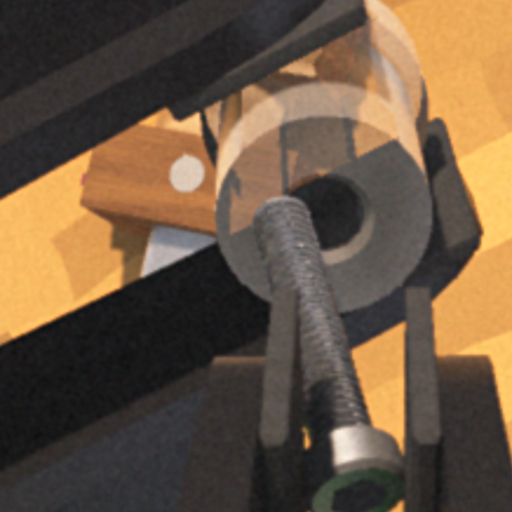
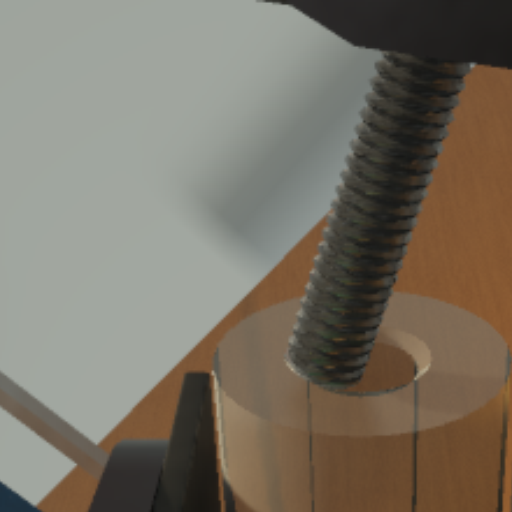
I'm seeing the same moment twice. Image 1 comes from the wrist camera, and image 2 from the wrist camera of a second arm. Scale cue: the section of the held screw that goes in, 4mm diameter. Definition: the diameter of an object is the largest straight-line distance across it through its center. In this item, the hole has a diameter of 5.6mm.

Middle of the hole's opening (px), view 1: (324, 219)
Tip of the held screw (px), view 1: (280, 217)
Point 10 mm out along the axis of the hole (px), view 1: (330, 292)
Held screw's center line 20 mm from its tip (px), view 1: (343, 443)
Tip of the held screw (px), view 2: (322, 368)
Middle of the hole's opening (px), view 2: (362, 357)
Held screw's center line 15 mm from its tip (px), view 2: (423, 66)
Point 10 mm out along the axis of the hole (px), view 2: (360, 162)
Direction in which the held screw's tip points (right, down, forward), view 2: [-0.30, 0.78, 0.55]
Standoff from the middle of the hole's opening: 0.7 mm
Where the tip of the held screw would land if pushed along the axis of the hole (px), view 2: (323, 381)
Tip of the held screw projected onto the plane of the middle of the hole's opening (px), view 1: (280, 212)

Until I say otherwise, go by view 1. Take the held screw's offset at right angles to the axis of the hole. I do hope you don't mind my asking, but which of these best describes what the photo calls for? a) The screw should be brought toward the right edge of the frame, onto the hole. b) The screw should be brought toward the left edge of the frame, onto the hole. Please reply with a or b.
a

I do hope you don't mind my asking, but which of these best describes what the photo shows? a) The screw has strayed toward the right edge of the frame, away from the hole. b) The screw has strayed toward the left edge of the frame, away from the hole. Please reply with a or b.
b

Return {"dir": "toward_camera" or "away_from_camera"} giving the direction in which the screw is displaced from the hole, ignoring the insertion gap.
{"dir": "toward_camera"}

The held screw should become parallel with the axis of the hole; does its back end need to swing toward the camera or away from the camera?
Toward

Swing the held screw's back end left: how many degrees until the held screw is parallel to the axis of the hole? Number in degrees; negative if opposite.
9

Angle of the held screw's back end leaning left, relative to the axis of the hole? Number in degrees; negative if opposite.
-9

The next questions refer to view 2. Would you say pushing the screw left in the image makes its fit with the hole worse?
Yes

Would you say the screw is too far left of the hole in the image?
Yes
